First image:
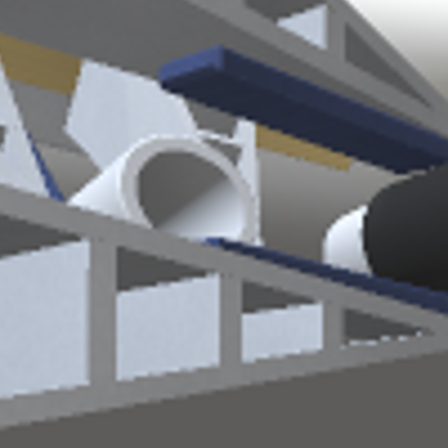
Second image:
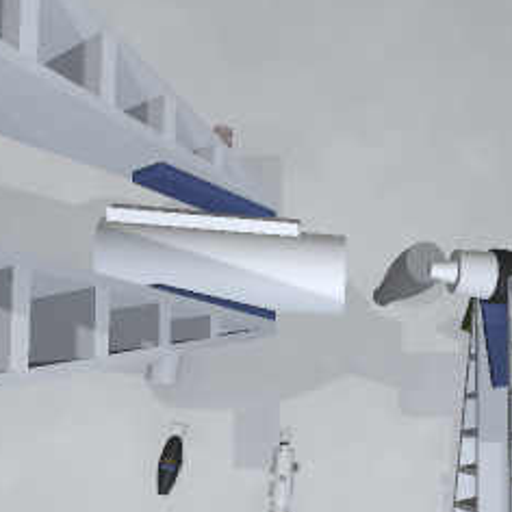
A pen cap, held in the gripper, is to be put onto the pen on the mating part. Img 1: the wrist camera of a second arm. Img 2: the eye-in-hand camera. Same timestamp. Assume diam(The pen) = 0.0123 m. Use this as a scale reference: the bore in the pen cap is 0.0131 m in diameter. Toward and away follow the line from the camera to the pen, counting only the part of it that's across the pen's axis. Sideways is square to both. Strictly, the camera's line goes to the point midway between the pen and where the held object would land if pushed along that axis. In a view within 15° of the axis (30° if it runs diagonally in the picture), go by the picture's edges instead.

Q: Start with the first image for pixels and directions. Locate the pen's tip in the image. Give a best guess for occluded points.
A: (340, 270)
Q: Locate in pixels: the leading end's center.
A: (192, 201)
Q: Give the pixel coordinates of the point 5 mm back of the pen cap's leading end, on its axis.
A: (175, 214)
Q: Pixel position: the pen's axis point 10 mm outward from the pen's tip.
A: (297, 282)
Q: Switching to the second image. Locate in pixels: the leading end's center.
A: (344, 276)
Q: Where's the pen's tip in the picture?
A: (429, 269)
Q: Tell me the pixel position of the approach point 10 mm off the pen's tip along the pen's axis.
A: (390, 264)
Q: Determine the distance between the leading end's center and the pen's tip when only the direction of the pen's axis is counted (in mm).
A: 23 mm
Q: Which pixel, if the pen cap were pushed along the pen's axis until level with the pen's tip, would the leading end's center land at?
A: (443, 286)
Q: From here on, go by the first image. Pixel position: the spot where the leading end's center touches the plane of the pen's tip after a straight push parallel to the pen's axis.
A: (283, 163)
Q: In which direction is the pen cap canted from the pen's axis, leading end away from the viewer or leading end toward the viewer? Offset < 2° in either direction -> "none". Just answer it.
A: Away
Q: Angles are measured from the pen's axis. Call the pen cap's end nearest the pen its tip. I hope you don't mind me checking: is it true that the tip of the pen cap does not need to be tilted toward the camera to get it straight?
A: No
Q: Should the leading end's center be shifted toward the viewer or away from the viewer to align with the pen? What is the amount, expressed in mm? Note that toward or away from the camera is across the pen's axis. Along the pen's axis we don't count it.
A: Away, 1 mm
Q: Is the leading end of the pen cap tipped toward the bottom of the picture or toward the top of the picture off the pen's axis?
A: Up
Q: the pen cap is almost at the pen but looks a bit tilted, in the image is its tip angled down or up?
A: its tip is angled up.
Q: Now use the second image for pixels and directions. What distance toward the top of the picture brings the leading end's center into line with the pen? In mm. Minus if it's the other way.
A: +4
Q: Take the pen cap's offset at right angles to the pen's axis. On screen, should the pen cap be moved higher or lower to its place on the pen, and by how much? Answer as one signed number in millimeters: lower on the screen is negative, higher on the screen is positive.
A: +4 mm
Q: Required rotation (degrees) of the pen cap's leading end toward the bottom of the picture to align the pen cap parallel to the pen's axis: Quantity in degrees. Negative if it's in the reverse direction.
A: +2
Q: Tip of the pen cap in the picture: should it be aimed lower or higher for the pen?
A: lower
